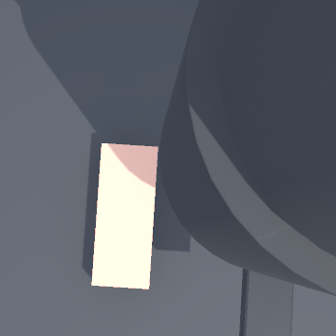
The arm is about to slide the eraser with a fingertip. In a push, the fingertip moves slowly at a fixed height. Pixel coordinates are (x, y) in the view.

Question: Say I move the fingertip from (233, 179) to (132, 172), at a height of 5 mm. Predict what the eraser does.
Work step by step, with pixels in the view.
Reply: In the view, it goes mostly left.
The center of mass is at (125, 216).
The push's line passes above the center of mass.
Pushing left, above the center of mass, turns it counterclockwise.
Answer: It slides, and turns counterclockwise by about 25° (seen from above).
